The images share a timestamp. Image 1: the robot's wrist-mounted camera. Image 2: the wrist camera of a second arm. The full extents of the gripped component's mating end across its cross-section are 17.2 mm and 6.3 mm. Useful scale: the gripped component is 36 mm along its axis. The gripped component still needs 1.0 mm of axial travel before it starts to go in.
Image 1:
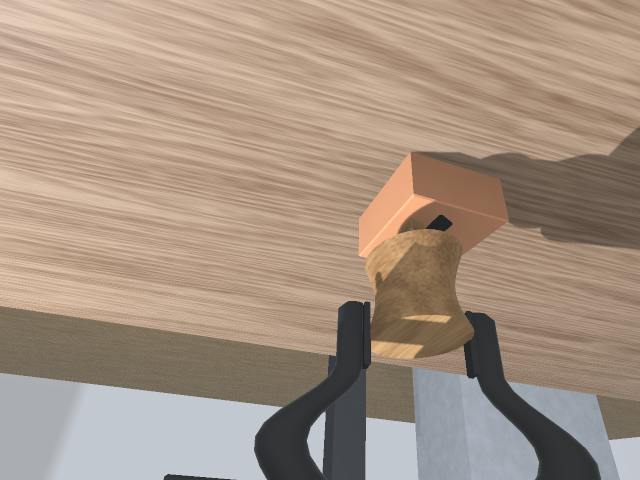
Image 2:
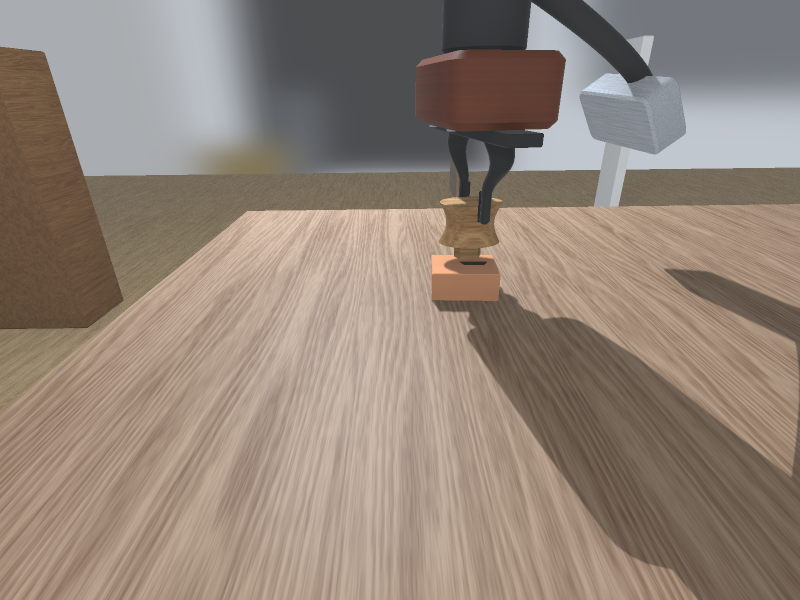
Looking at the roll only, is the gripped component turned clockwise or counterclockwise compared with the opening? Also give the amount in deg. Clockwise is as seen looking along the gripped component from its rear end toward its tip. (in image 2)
7° counterclockwise
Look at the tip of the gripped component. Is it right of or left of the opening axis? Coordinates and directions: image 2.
left
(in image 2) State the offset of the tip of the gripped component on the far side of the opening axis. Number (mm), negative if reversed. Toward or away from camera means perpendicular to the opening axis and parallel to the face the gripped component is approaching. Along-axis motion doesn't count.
+7
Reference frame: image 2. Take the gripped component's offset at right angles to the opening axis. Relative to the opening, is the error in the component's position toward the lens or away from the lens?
Away from the lens
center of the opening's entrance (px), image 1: (433, 230)
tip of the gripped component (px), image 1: (409, 232)
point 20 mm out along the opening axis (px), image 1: (439, 286)
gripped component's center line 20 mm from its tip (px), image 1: (413, 288)
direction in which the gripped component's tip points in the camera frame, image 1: [0.07, -0.84, 0.54]
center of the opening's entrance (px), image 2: (473, 263)
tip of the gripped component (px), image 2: (467, 257)
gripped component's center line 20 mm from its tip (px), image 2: (469, 227)
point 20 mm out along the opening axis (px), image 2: (475, 232)
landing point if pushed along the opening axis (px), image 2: (467, 259)
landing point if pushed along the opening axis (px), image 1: (409, 230)
